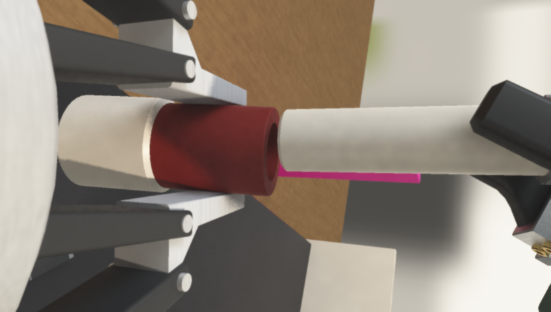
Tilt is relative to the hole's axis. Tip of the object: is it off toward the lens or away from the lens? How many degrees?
Away from the lens, 5°

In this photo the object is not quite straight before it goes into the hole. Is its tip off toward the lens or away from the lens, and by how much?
Away from the lens, 5°

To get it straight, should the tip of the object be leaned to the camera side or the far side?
Lean it 5° to the camera side.

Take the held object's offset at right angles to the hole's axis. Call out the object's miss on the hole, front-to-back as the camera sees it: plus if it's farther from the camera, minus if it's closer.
-8 mm

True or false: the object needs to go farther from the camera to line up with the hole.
True

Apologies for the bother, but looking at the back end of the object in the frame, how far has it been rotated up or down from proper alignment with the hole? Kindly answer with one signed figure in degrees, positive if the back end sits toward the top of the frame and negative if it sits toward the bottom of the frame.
+3°

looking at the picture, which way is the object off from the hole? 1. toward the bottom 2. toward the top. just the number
2
